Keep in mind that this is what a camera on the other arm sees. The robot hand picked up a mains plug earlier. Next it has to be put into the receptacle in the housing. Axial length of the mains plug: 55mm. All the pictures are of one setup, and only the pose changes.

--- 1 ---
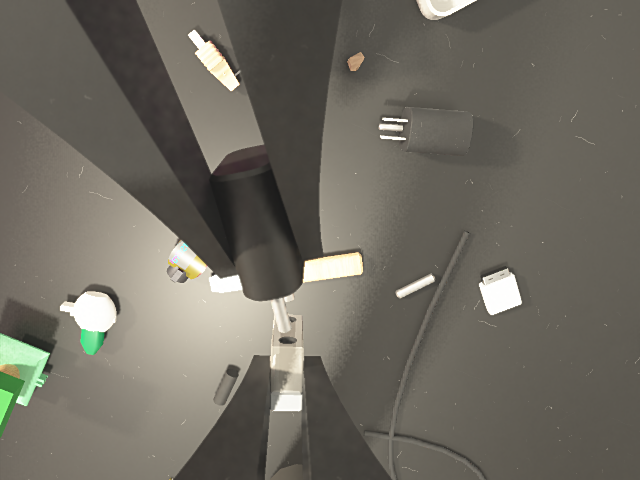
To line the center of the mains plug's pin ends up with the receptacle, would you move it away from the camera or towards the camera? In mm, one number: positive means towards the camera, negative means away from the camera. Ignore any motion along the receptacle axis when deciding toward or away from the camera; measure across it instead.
-6.3
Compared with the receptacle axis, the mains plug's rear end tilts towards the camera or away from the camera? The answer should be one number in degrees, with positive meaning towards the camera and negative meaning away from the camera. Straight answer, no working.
11
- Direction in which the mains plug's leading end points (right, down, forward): [0.19, 0.89, 0.40]

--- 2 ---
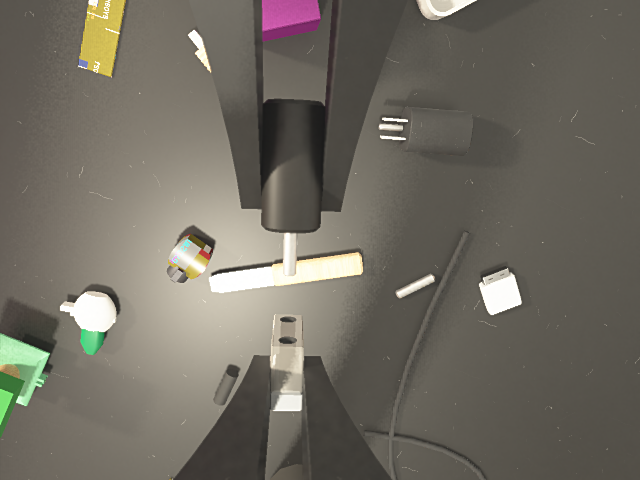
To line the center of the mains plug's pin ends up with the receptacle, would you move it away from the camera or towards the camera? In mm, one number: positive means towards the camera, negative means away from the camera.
0.0
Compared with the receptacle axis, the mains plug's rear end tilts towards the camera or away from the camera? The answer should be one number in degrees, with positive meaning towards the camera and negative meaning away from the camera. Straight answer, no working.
0
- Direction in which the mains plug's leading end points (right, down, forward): [-0.04, 0.97, 0.22]

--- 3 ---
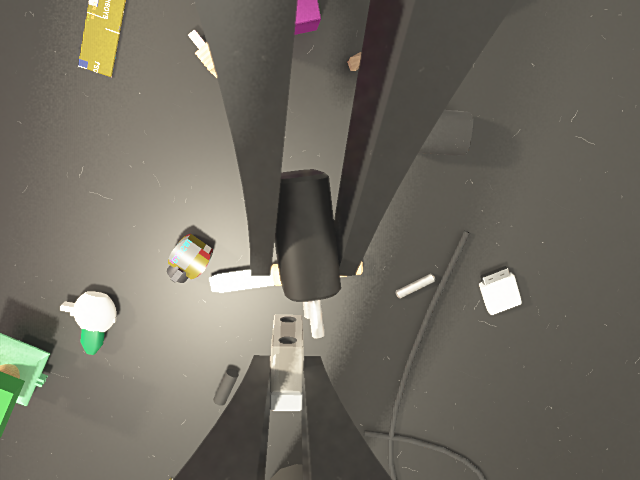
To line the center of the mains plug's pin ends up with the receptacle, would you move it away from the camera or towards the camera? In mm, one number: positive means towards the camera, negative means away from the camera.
0.6
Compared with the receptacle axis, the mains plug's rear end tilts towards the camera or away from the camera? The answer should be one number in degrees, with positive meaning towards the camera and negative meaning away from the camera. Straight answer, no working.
0
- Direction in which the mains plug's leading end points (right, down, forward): [0.11, 0.97, 0.23]

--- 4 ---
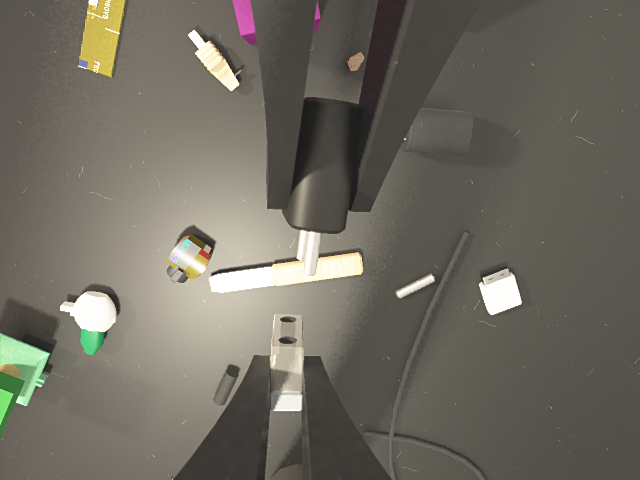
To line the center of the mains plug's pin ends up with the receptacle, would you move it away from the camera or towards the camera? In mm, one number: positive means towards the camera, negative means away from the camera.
-0.8
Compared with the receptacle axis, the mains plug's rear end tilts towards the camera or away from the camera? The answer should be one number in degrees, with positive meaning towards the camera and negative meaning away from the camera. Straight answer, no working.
0
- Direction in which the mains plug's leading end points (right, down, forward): [-0.13, 0.97, 0.21]

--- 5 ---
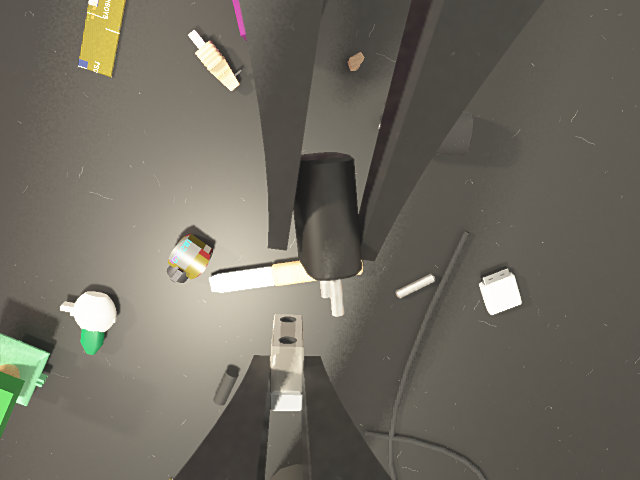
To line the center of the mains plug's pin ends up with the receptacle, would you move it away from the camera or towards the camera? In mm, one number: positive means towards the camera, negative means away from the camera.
7.1
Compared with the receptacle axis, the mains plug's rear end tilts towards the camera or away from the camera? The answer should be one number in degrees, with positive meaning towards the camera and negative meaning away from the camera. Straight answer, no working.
2
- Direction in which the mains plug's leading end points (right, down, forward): [0.09, 0.96, 0.26]

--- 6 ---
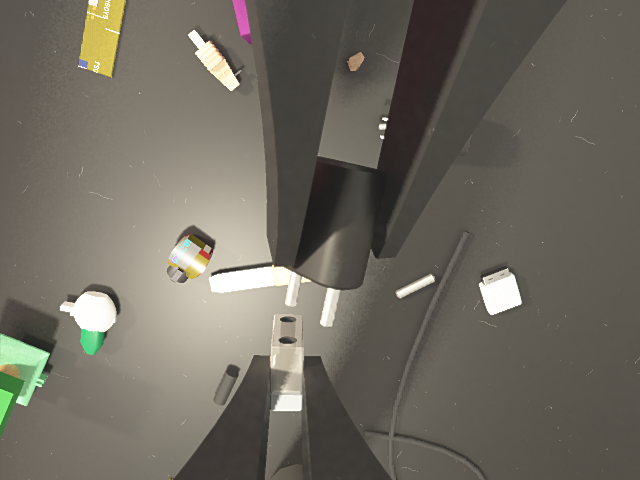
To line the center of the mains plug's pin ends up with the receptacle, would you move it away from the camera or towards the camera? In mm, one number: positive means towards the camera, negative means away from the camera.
-0.5
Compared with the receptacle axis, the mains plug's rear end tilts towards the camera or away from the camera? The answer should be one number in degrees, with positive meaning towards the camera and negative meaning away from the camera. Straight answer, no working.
-1
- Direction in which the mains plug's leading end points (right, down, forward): [-0.20, 0.96, 0.20]

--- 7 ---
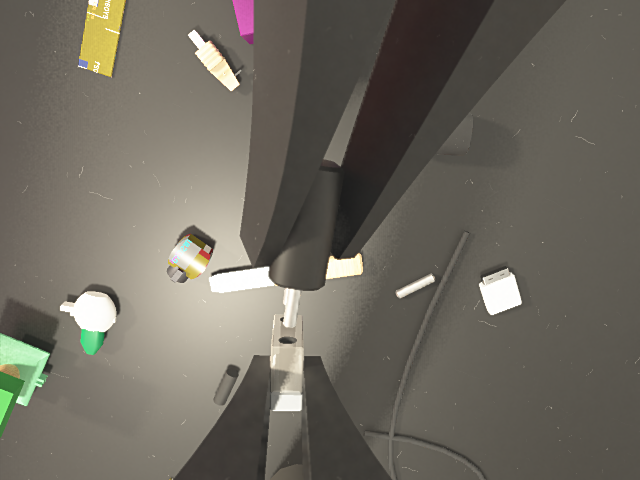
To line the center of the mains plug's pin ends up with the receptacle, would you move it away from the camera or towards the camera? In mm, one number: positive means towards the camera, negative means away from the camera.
0.1
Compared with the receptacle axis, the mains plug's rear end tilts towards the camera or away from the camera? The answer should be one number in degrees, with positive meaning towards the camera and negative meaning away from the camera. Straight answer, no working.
2
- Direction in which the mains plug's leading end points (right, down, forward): [-0.16, 0.96, 0.24]

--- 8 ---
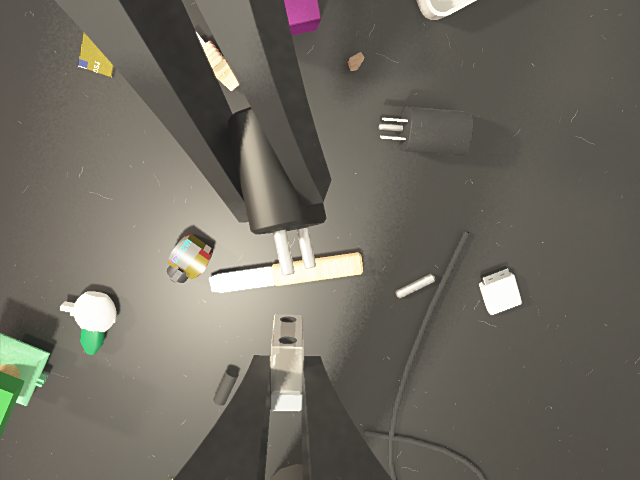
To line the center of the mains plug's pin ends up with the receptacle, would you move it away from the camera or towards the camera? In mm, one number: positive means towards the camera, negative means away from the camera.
0.3
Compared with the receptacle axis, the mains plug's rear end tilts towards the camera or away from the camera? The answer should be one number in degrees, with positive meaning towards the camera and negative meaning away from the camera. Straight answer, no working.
-13
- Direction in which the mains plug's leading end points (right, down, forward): [0.20, 0.98, 0.00]
